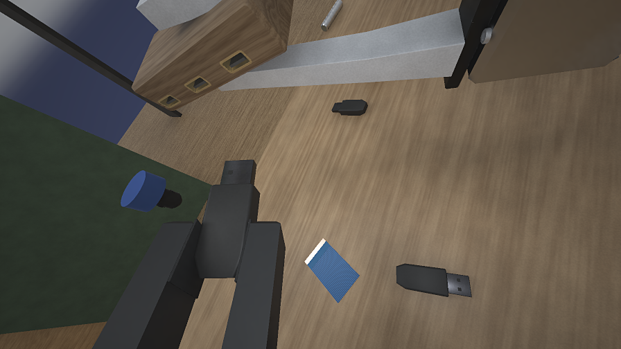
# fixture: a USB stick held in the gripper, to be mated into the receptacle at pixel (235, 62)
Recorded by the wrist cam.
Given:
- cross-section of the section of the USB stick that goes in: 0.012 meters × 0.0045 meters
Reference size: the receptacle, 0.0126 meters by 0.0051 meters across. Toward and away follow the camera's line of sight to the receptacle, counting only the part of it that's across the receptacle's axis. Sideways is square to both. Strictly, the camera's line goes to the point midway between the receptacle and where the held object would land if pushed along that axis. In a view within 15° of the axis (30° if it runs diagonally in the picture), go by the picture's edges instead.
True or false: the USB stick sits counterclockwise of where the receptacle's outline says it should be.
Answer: False.

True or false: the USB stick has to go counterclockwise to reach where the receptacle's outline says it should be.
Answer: True.

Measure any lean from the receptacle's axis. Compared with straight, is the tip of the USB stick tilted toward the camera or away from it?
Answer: The tip is tilted 11° away from the camera.

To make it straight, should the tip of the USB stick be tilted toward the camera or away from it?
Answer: The tip should be tilted 11° toward the camera.

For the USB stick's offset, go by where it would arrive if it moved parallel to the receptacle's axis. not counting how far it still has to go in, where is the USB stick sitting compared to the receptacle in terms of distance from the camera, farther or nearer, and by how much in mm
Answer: farther, 5.9 mm

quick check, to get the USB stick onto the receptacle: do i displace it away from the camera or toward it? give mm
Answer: toward the camera, 5.9 mm

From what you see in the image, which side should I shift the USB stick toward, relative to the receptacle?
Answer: The left

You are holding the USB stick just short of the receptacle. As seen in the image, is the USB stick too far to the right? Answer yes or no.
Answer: Yes

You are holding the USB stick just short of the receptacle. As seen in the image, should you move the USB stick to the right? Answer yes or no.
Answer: No
